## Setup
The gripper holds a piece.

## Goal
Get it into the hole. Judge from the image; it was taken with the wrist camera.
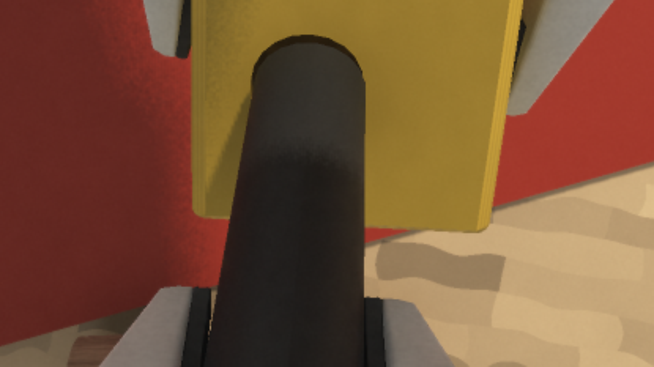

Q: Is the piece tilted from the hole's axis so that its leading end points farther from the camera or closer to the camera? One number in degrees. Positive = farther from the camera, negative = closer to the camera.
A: -5

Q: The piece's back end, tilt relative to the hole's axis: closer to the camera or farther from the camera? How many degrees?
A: Farther, 5°

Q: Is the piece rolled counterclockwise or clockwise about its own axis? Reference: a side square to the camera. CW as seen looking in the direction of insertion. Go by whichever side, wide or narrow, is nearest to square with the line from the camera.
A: Clockwise

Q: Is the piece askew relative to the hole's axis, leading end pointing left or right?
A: Right

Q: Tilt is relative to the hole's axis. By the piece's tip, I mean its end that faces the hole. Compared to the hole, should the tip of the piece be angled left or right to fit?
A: Left.

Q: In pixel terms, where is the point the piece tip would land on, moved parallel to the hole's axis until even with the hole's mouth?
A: (306, 105)

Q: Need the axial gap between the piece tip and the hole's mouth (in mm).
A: 1.1 mm

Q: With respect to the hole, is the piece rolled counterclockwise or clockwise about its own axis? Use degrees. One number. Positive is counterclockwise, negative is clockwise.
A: -4

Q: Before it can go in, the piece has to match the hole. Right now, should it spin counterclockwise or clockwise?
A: counterclockwise

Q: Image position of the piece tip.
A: (306, 109)

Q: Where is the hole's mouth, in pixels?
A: (305, 104)

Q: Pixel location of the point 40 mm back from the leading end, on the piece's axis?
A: (284, 350)

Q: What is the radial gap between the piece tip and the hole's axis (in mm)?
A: 0.1 mm
